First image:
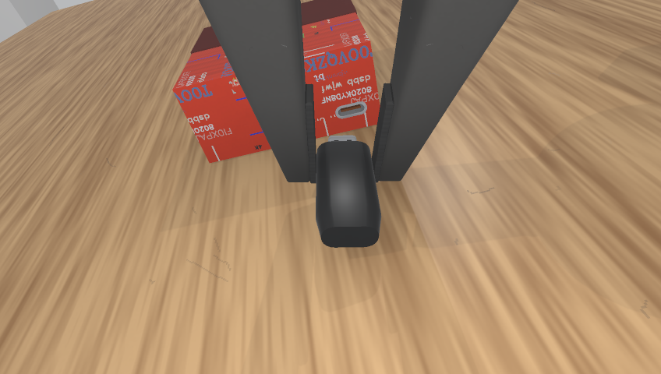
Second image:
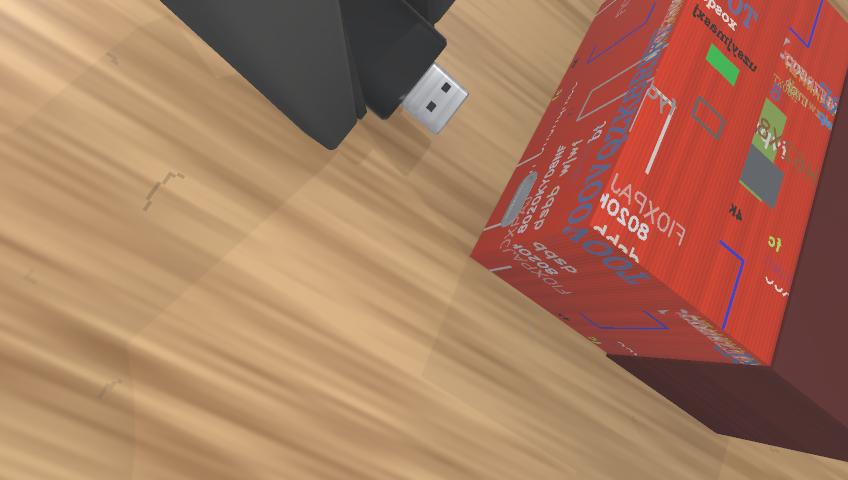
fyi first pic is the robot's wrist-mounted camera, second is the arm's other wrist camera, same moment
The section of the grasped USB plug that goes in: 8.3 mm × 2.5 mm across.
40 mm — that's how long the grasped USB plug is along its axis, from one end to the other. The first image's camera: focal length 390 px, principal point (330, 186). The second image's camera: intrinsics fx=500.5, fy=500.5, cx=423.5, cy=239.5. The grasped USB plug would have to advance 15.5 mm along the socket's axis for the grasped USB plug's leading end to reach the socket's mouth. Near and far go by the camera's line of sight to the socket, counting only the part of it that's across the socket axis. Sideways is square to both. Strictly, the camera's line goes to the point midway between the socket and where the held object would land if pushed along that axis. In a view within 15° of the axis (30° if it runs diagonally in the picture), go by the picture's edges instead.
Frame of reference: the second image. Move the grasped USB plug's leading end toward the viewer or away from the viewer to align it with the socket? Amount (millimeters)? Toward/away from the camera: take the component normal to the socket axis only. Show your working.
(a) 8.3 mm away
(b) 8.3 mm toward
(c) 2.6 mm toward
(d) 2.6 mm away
The second image: leading end at (453, 114), socket at (519, 199)
The first image: leading end at (342, 138), socket at (351, 110)
Let g be the gap along the axis, d the offset away from the second image's camera, and s the offset downward in the second image
s ≈ -3.9 mm
In the second image it looks 15.4 mm out along the axis: 0.94 g + 0.34 d + 0.01 s = 15.4
In the first image it looks -4.7 mm across the axis (right is positive): -0.59 d + 0.81 s = -4.7
Solving: g = 15.5 mm, d = 2.6 mm
So: c
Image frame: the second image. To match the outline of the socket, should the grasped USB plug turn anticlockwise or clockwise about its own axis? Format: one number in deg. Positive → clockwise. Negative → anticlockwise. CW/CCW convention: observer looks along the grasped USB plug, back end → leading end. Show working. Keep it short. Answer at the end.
Across its leading end, its midline runs from (437, 135) to (469, 93)
Matched to the socket, that would run from (439, 133) to (466, 95)
So it's rolled about 12° clockwise
So: -12
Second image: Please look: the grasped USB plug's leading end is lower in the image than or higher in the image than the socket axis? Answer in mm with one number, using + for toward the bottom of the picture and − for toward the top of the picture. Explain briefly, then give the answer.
Leading end at (453, 114), socket at (519, 199)
Gap along the axis ≈ 15.5 mm
Pushed straight in, it lands at (530, 175)
Its miss has a component of 26.1 px toward the top of the picture
Scale that way ≈ 6.63 px/mm
Offset = 26.1 / 6.63 = 3.9 mm
So: -3.9
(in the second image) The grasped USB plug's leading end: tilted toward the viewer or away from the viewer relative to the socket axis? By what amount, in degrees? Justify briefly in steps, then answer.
If it were straight, the grasped USB plug would be seen about 82° from end-on
It's seen about 84° from end-on
Its back end leans 84 - 82 = 2° away from the viewer, so its leading end points toward the viewer
So: 2° toward
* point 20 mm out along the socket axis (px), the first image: (360, 142)
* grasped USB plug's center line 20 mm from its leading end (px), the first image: (345, 180)
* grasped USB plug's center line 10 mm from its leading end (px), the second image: (401, 68)
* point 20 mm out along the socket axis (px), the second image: (414, 118)
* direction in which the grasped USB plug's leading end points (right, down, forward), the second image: [0.76, 0.61, 0.22]
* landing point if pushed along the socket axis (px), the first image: (337, 113)
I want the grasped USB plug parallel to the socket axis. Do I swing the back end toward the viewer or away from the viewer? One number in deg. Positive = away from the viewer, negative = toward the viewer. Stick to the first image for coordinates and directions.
0
